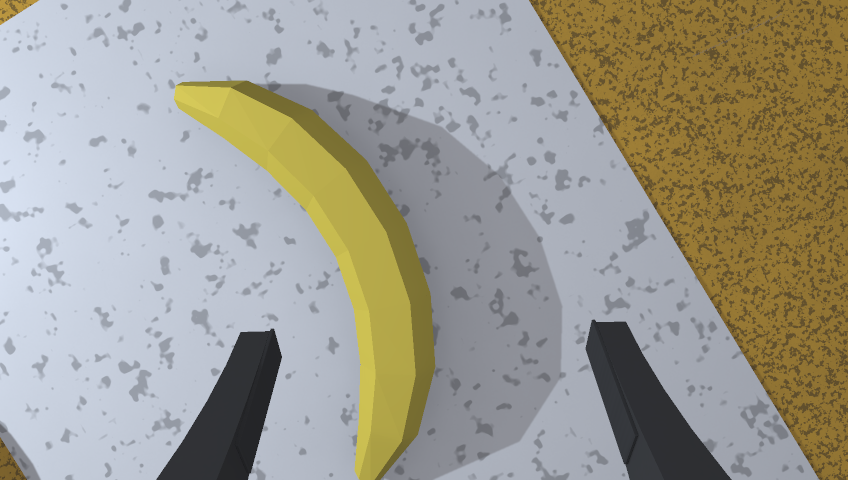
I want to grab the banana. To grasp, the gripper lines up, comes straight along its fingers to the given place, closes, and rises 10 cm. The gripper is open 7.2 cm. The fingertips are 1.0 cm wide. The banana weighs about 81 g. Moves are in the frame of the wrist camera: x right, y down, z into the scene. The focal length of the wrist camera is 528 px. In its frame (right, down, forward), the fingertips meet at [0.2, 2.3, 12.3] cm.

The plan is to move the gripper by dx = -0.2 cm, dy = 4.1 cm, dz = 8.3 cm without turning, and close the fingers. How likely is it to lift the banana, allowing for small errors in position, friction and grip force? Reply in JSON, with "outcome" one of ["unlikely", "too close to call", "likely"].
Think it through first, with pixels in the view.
Open fingertips: [330, 406] and [515, 402]
Their height above the table: 1.0 cm
Way in: clear.
The fingers overlap it by 1.5 cm from their tips.
Width at the pads: 2.4 cm
Once gripped, the pads press on it about 10° from head-on.
Weight: about 81 g
Center of mass: [346, 252]
The pads can hold that.
Answer: {"outcome": "likely"}

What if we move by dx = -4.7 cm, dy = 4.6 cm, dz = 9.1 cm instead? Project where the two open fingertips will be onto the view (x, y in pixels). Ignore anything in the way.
[223, 413] and [401, 408]

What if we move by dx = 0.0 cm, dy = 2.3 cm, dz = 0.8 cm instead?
[287, 429] and [578, 421]

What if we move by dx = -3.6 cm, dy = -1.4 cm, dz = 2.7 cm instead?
[177, 274] and [429, 267]

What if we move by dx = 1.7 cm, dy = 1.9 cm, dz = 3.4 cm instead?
[367, 385] and [609, 378]

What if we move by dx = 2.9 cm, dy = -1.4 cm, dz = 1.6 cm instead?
[406, 279] and [680, 271]

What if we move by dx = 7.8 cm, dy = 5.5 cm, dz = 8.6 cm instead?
[535, 439] and [719, 434]

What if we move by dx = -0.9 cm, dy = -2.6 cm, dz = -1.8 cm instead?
[205, 231] and [569, 220]
